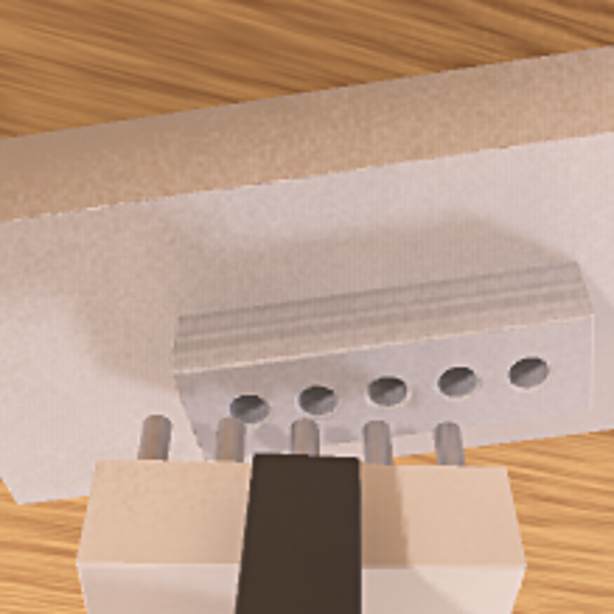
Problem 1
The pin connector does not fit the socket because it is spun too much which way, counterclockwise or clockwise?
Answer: clockwise
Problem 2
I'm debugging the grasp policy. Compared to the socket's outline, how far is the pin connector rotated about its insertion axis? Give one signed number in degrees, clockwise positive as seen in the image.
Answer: 13°
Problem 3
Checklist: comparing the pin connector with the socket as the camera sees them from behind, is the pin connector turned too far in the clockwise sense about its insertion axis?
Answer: Yes
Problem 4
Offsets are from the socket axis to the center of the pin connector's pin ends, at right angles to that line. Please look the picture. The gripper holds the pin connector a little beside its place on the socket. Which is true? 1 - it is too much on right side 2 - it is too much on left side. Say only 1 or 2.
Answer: 2
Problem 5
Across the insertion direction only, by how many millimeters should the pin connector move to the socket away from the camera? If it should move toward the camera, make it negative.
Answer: -1.5 mm
